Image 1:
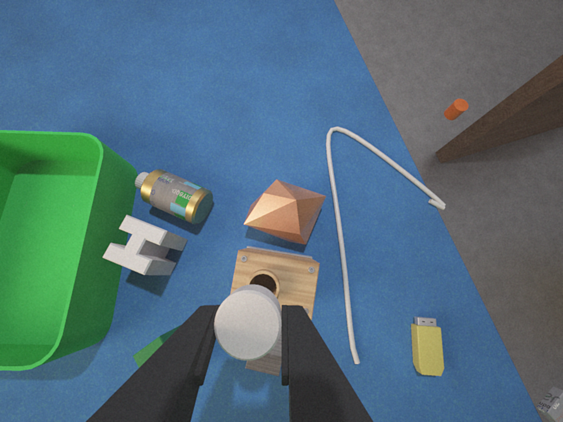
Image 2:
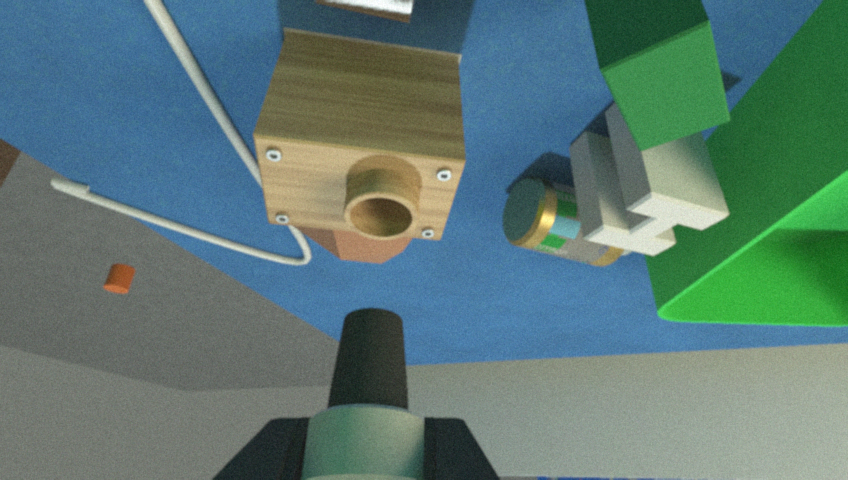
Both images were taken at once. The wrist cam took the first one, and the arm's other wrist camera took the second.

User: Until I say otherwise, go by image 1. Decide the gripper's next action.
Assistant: It's lined up and straight, so guide it straight in.
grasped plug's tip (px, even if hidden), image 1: [258, 300]
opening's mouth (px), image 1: [262, 288]
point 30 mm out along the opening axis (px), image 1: [258, 298]
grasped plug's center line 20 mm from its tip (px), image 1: [253, 311]
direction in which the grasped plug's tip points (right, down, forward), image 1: [0.01, 0.12, 0.99]
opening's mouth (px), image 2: [381, 218]
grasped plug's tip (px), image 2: [373, 321]
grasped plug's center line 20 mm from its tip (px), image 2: [368, 398]
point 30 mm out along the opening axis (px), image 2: [374, 304]
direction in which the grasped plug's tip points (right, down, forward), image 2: [-0.01, -0.81, 0.59]
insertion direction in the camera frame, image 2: [0.00, -0.81, 0.59]
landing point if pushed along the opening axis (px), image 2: [381, 218]
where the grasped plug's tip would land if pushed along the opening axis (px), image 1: [262, 288]
